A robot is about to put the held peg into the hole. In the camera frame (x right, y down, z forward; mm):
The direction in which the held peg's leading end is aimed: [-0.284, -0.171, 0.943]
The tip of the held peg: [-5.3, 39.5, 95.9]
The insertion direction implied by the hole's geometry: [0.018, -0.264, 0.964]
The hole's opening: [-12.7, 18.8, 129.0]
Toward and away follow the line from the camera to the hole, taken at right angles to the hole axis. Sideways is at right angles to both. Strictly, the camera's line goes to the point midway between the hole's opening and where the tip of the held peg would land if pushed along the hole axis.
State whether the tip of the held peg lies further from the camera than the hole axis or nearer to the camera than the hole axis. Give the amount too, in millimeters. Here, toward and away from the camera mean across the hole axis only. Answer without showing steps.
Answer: 10 mm further

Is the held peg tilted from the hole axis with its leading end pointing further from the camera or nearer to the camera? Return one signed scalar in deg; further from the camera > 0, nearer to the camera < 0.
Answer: 8

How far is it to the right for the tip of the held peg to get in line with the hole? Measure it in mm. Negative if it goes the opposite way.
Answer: -10

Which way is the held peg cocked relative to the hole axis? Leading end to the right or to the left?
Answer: Left
